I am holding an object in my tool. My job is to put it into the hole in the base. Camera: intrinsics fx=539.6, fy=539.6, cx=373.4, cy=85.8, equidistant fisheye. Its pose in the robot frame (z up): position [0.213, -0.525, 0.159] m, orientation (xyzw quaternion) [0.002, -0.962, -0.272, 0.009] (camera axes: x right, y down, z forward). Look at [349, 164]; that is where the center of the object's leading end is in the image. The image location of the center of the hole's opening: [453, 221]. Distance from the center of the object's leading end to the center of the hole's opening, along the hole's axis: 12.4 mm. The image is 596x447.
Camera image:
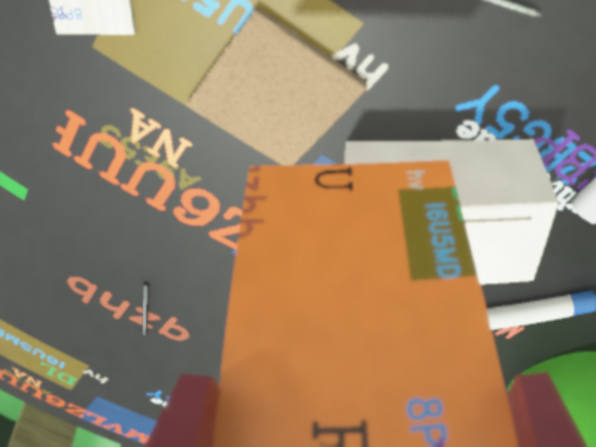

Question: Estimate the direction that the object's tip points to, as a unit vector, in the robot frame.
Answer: [0.05, -0.03, -1.00]
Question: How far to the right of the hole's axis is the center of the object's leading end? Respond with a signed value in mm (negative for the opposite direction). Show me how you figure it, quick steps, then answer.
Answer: Tip at [349, 164], hole at [453, 221]
Gap along the axis ≈ 12.4 mm
Pushed straight in, it lands at [350, 136]
Its miss has a component of 94.6 px to the left
Scale that way ≈ 3.25 px/mm
Offset = 94.6 / 3.25 = 29.1 mm
Answer: -29.1
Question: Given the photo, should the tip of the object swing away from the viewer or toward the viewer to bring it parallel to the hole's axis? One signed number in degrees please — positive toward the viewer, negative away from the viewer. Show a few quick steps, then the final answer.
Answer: Tip at [349, 164]
50 mm back along its center line: [357, 326]
If it were straight, that would be at [345, 321]
The difference has a component of 5.4 px away from the viewer
At about 2.7 px/mm, that's 5.4 / 2.7 = 2.0 mm
Its tail end leans asin(2.0 / 50) = 2° that way, so its tip points toward the viewer
Answer: -2
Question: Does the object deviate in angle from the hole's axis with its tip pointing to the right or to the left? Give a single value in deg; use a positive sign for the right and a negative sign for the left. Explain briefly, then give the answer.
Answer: Tip at [349, 164]
50 mm back along its center line: [357, 326]
If it were straight, that would be at [345, 321]
The difference has a component of 11.0 px to the right
At about 4.92 px/mm, that's 11.0 / 4.92 = 2.2 mm
Its tail end leans asin(2.2 / 50) = 3° that way, so its tip points to the left
Answer: -3
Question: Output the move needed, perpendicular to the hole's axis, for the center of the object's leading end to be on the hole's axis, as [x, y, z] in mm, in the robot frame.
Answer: [-33.4, 35.5, 0.0]
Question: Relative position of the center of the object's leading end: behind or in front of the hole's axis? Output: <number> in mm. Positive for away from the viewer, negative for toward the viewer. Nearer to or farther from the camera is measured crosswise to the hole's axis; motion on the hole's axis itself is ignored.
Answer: -39.2
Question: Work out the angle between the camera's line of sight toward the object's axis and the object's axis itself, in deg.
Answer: 42
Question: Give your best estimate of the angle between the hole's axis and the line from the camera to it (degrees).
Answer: 47
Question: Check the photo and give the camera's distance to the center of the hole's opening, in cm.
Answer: 18.1 cm
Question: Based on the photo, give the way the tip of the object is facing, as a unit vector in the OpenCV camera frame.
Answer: [-0.07, -0.55, 0.83]
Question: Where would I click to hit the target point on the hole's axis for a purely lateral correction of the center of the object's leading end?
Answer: [458, 249]
